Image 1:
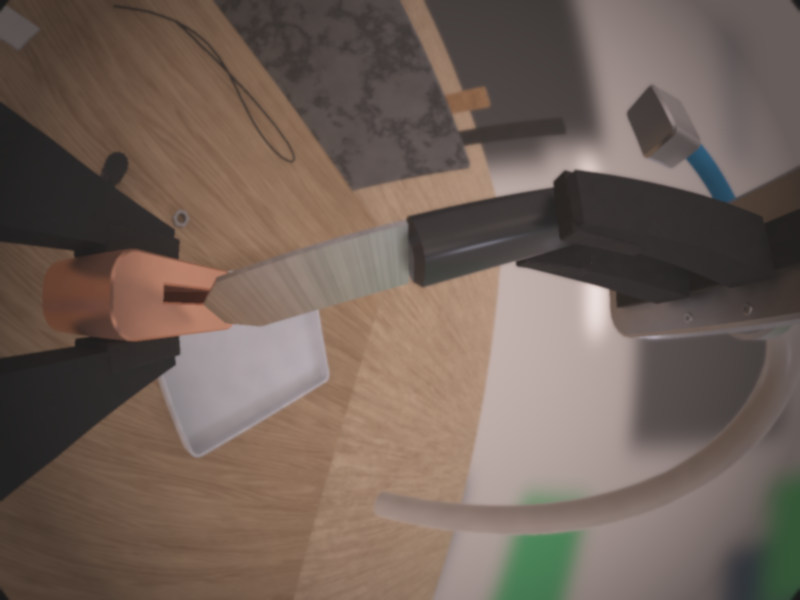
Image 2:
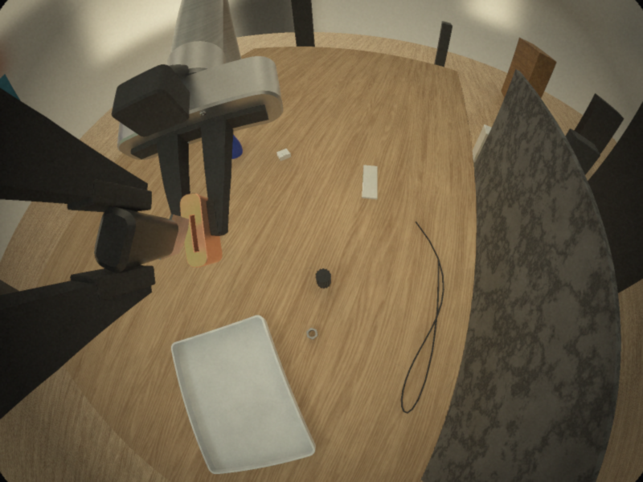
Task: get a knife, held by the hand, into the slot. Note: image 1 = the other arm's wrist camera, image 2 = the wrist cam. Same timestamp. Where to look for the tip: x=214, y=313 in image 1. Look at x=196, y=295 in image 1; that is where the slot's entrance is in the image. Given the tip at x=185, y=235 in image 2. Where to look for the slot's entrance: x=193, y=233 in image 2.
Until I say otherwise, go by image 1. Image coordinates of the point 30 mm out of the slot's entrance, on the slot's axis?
x=302, y=295

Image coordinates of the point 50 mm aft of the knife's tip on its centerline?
x=402, y=256

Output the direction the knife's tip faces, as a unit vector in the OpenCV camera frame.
[-0.95, 0.28, -0.11]

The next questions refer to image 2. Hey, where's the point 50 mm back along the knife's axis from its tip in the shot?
x=166, y=236

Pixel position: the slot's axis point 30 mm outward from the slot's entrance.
x=173, y=233

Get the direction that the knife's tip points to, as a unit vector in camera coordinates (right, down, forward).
[-0.33, -0.03, 0.94]

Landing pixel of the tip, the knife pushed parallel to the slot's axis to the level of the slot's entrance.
x=188, y=235

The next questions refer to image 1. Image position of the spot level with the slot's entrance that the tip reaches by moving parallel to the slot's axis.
x=198, y=313

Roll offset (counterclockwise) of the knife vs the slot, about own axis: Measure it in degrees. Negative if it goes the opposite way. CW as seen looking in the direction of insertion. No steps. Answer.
-26

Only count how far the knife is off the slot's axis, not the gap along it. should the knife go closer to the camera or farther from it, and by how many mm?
closer to the camera, 1.0 mm

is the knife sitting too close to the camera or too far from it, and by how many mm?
too far from the camera, 1.0 mm

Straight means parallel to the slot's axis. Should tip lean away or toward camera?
away

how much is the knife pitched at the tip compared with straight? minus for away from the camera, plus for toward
+3°

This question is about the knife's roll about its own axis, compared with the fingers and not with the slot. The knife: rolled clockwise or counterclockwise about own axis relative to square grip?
Clockwise

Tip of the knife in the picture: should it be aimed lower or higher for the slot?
higher

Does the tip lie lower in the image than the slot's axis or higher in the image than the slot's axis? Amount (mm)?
Lower, 4.5 mm

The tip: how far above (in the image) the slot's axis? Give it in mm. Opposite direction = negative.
-4.5
